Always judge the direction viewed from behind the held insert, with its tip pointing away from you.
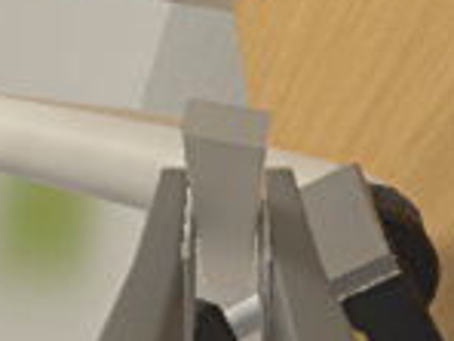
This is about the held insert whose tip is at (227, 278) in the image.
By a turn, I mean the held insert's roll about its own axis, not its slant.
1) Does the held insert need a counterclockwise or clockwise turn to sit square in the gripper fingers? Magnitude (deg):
11° counterclockwise
